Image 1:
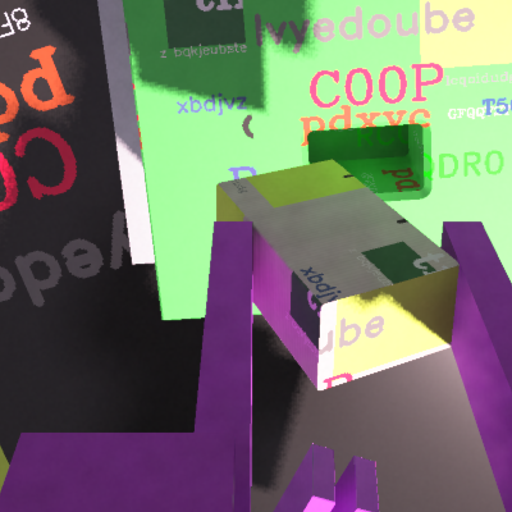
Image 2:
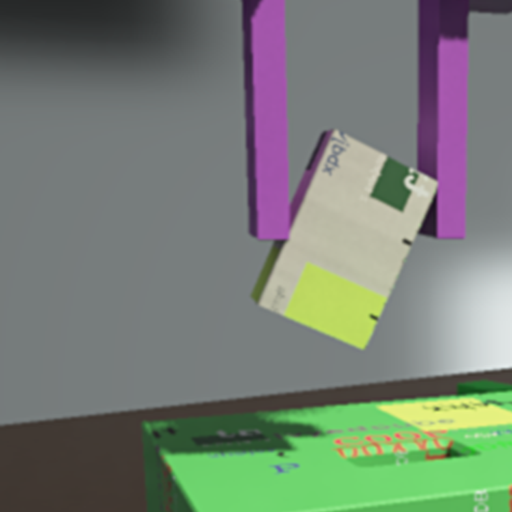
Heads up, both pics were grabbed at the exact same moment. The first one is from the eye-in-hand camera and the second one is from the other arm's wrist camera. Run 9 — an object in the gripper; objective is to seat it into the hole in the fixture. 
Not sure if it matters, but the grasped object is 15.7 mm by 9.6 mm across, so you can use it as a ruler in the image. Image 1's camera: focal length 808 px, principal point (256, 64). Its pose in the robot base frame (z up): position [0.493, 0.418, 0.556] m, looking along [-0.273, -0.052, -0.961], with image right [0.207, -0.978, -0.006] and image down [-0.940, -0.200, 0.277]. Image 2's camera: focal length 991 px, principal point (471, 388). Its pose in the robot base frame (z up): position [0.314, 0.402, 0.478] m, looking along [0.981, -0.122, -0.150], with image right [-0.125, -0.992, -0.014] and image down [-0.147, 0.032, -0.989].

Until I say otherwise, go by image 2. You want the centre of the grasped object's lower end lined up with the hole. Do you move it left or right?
right

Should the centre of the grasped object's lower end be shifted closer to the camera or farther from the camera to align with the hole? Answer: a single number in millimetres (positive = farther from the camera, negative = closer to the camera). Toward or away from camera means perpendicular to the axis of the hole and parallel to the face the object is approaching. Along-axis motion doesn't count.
0.5
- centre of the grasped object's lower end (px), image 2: (307, 322)
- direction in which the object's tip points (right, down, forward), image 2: [-0.41, 0.91, 0.06]
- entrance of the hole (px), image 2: (408, 452)
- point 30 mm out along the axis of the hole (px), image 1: (401, 273)
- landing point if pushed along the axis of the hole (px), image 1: (274, 147)
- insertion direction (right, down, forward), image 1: [0.01, -0.28, 0.96]
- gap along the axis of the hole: 18.8 mm
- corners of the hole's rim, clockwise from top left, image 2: (341, 451), (448, 440), (476, 454), (363, 466)
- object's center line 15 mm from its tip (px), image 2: (351, 221)
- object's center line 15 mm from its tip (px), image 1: (340, 272)
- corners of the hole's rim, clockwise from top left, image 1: (307, 133), (424, 125), (425, 193), (311, 200)
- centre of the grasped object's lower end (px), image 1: (276, 206)

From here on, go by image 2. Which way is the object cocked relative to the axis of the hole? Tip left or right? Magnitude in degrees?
26° left

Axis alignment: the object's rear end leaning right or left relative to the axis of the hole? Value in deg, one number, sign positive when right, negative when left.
26
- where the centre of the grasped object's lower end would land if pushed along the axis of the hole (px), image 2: (312, 457)

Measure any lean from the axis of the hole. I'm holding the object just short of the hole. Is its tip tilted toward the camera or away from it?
Toward the camera.

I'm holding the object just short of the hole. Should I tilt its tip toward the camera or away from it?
Away from the camera.
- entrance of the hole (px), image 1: (367, 163)

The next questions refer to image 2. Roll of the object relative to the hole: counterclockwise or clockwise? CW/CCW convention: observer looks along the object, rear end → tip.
clockwise
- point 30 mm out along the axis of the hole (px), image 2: (403, 238)

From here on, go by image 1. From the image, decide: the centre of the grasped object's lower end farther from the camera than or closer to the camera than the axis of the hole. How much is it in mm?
4.9 mm closer
